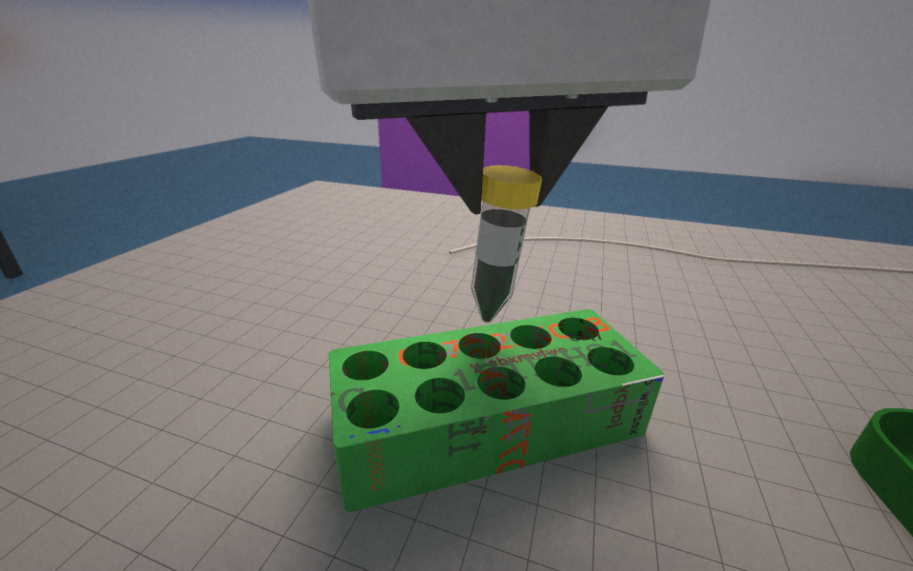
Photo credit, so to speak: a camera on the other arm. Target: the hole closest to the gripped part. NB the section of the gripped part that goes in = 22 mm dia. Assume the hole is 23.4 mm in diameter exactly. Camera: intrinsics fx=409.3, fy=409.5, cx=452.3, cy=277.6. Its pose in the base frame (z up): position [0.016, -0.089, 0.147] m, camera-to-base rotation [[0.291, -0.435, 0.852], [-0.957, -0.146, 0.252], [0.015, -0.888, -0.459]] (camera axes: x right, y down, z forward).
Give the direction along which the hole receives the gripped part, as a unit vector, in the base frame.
[0.00, 0.00, -1.00]

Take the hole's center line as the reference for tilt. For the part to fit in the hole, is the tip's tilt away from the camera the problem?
Yes

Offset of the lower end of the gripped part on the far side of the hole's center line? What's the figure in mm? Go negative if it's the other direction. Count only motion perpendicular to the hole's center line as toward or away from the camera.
5.6

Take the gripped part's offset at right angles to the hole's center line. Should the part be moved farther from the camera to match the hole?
No

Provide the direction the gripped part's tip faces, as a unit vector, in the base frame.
[0.03, 0.09, -1.00]

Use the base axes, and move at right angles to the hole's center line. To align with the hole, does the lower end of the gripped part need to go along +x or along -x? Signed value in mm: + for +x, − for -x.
-6.1

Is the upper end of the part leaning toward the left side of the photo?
No

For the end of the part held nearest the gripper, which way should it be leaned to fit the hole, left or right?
left

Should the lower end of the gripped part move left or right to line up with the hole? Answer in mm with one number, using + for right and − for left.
-3.0
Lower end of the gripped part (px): [486, 320]
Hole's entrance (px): [479, 345]
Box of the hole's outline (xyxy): [458, 333, 500, 358]
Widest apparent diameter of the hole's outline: 43 px
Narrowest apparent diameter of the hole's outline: 26 px
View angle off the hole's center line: 54 degrees
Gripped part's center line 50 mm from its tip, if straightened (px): [491, 234]
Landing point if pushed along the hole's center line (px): [485, 339]
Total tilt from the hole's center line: 6 degrees
